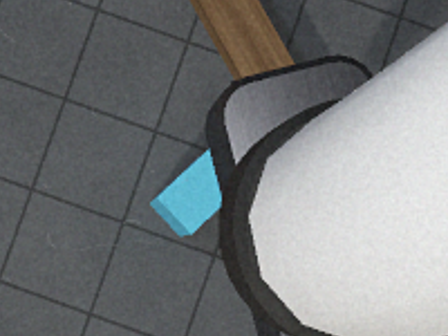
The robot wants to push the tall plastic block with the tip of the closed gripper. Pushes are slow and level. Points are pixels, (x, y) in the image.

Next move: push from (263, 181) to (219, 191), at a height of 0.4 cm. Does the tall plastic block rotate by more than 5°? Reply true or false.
false

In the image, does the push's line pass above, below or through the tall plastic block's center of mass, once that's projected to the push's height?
Through it

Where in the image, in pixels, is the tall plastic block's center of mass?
(194, 194)

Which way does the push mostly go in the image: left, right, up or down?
left
